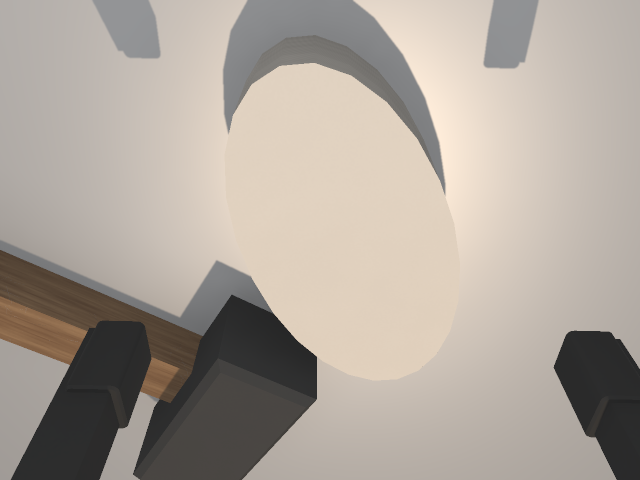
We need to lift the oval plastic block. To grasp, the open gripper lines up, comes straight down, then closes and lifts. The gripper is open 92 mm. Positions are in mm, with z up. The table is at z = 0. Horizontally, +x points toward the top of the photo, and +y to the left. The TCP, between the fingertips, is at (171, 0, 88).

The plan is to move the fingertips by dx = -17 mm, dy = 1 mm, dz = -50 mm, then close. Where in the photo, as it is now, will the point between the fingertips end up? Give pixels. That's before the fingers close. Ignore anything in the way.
(343, 272)

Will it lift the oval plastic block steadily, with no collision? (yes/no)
no
